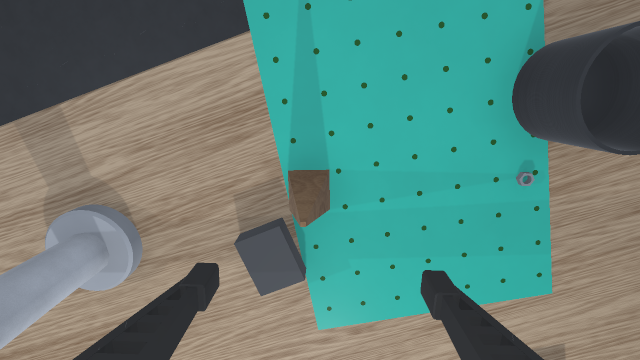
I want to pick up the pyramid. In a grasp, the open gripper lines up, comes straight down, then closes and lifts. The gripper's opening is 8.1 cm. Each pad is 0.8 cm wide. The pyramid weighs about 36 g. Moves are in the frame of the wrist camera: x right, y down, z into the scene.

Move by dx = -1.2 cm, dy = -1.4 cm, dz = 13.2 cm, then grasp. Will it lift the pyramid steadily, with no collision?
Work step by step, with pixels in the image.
Open fingertips: (254, 209) and (355, 212)
Their height above the table: 7.1 cm
Way in: clear.
The fingers overlap it by 2.2 cm from their tips.
Width at the pads: 1.2 cm
Once gripped, the pads press on it about 10° from head-on.
Weight: about 36 g
Center of mass: (307, 197), 0.3 cm horizontally from the middle of where it's gripped
The pads can hold that.
Answer: Yes.
